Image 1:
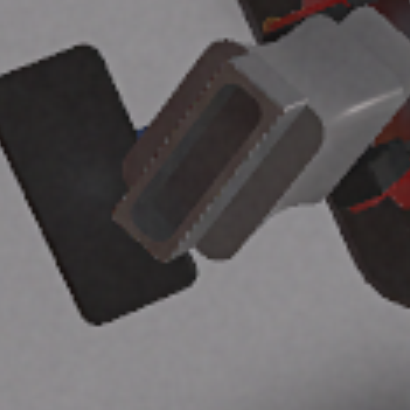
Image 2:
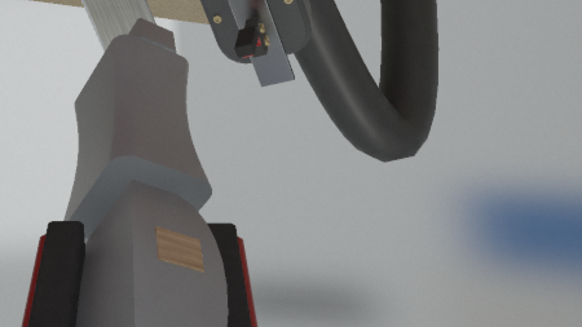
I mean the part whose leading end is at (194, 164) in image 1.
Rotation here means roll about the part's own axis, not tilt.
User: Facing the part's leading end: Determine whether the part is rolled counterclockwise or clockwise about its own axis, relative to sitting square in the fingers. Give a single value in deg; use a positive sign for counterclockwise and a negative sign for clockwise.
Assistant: 28

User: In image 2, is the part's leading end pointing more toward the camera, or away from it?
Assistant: Away
